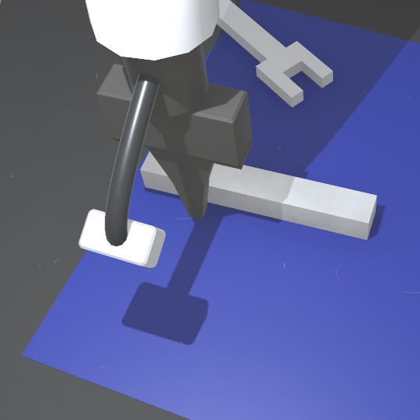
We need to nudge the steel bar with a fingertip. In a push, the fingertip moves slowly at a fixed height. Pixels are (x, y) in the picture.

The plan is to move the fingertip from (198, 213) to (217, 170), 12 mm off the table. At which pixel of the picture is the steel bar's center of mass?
(257, 191)

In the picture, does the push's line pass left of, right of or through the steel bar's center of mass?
Left of it

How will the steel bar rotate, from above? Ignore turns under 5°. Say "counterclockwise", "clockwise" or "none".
clockwise
